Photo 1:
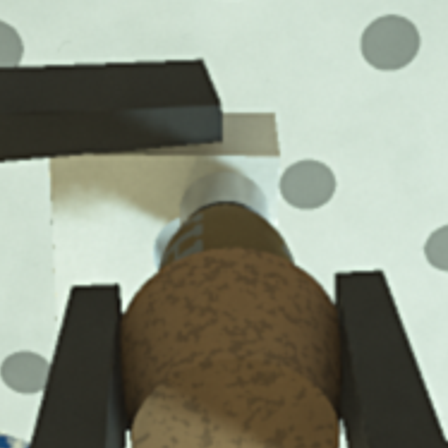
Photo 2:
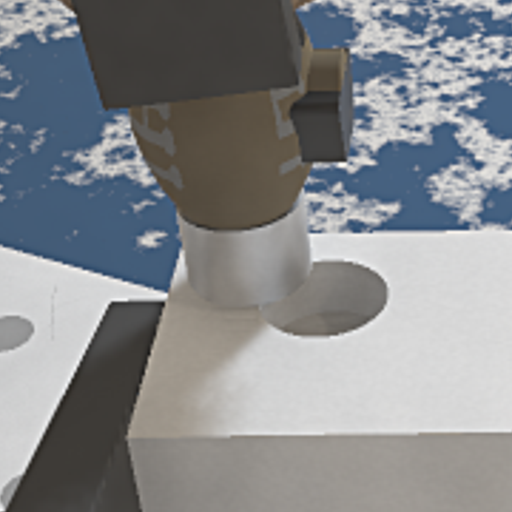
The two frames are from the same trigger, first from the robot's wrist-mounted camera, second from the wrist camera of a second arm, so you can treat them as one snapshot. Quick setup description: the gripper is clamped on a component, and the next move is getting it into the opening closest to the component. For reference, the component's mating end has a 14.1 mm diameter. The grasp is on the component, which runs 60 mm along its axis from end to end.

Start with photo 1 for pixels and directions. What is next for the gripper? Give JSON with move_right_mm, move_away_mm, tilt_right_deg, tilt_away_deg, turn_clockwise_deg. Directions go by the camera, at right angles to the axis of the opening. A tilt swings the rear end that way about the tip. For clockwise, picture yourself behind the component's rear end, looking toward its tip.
{"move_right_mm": -4.5, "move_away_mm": 8.5, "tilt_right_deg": 0, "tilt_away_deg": 0, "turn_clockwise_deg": 0}

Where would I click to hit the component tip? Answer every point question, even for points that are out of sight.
[223, 209]

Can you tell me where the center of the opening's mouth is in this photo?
[197, 253]

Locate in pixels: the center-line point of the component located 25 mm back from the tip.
[228, 292]

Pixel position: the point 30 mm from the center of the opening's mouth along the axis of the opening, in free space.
[199, 358]

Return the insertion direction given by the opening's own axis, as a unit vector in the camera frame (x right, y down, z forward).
[-0.03, -0.53, 0.85]

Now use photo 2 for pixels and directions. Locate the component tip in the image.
[250, 272]

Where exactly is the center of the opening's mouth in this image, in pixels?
[323, 297]

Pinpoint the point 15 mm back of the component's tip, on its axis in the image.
[234, 159]

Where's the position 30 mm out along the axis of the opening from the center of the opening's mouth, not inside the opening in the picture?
[295, 58]

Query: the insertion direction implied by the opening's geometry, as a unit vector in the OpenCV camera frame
[0.04, 0.81, 0.58]

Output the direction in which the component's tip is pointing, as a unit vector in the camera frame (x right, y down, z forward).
[0.04, 0.81, 0.58]

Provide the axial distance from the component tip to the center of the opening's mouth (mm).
0.7 mm

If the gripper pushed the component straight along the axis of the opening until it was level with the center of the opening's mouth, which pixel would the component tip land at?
[251, 277]

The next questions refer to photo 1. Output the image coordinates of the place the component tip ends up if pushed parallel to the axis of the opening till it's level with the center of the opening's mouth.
[223, 206]
